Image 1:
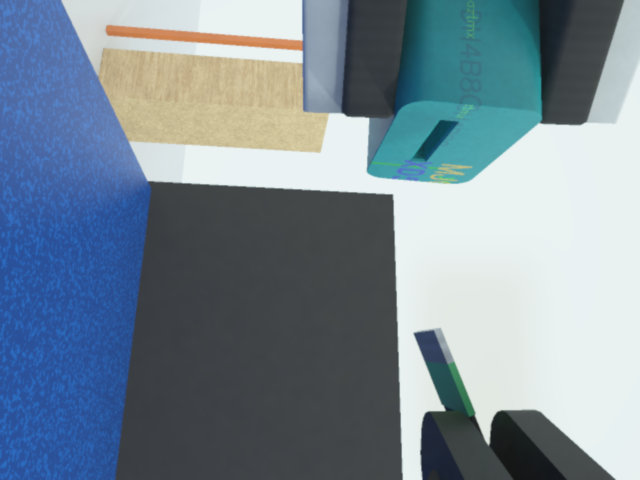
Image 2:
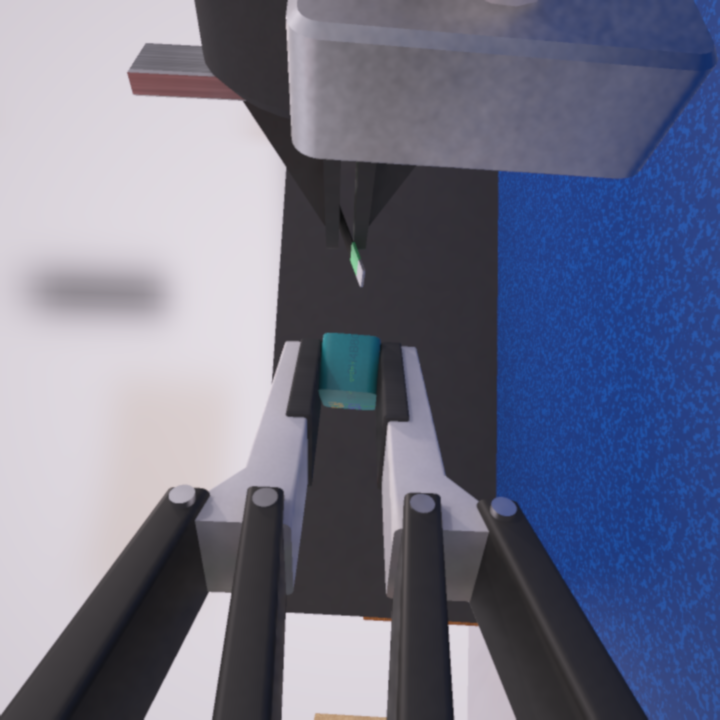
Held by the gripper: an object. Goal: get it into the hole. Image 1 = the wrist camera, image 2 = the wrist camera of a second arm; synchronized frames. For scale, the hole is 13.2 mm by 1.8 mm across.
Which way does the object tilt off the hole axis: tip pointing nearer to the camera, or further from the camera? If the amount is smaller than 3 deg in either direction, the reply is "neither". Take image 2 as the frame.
neither
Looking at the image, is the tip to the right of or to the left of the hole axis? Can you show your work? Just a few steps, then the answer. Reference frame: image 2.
Tip at [362, 279], hole at [358, 346]
Gap along the axis ≈ 23.2 mm
Pushed straight in, it lands at [356, 349]
Its miss has a component of 2.0 px to the left
Scale that way ≈ 3.34 px/mm
Offset = 2.0 / 3.34 = 0.6 mm
Final answer: Left
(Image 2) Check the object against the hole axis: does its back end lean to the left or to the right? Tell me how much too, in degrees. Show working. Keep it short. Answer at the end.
Tip at [362, 279]
20 mm back along its center line: [342, 224]
If it were straight, that would be at [367, 222]
The difference has a component of 25.2 px to the left
At about 3.09 px/mm, that's 25.2 / 3.09 = 8.2 mm
Its back end leans asin(8.2 / 20) = 24° that way, so its tip points to the right
Final answer: 24 deg left
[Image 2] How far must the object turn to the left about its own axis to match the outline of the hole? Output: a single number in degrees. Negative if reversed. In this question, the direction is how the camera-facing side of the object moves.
4
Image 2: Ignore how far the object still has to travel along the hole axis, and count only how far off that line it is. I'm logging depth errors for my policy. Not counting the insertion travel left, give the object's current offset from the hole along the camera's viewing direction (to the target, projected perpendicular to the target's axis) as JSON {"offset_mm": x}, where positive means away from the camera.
{"offset_mm": 3.5}
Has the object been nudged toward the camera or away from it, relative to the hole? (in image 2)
Away from it
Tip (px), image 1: [425, 330]
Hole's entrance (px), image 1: [431, 143]
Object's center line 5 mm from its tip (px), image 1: [441, 369]
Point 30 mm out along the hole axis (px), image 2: [366, 254]
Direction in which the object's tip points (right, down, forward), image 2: [0.33, 0.91, -0.23]
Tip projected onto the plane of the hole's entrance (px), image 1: [429, 153]
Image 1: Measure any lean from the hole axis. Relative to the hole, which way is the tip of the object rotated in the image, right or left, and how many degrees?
Left, 23 degrees
